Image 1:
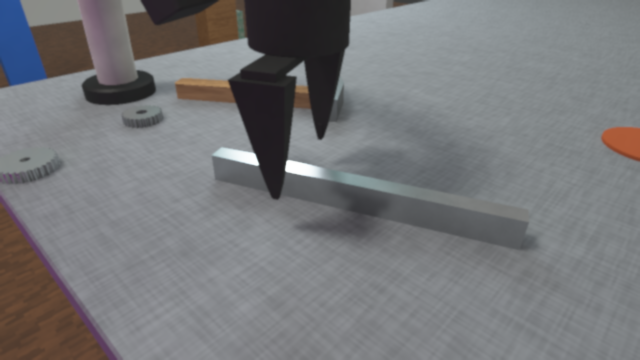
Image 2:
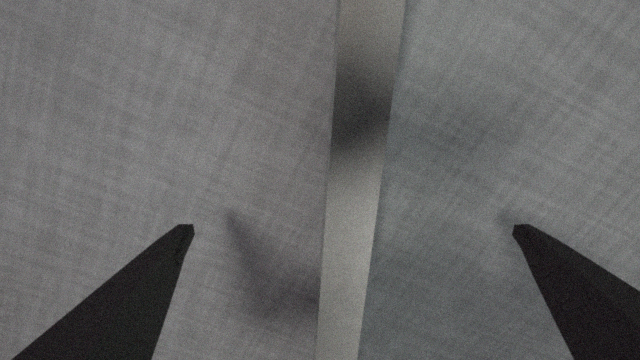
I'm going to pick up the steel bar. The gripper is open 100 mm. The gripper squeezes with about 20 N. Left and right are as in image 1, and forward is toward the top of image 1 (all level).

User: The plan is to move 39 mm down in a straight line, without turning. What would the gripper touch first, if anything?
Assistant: The table
